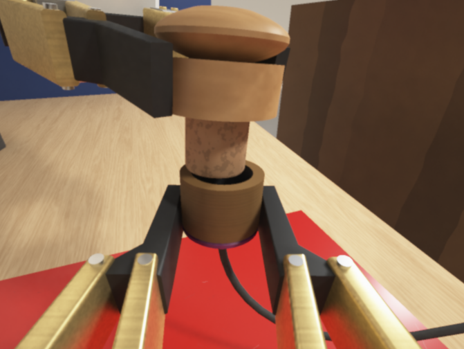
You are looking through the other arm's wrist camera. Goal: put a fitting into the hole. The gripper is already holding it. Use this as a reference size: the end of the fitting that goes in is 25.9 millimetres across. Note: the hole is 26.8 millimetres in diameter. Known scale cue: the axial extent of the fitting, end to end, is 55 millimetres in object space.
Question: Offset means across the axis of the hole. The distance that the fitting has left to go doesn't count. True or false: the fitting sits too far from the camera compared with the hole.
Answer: True
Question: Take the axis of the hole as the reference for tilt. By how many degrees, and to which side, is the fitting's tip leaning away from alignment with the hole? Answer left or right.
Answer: 2 degrees, left
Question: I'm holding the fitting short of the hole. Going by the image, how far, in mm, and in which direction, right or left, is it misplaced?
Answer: 3.2 mm, left
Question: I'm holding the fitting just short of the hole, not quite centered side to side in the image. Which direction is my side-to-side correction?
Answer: Rightward.
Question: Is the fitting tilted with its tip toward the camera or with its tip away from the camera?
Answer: It's tilted 2° with its tip toward the camera.
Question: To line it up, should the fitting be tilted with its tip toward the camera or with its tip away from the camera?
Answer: Tilt it 2° with its tip away from the camera.
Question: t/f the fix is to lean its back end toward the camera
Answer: true
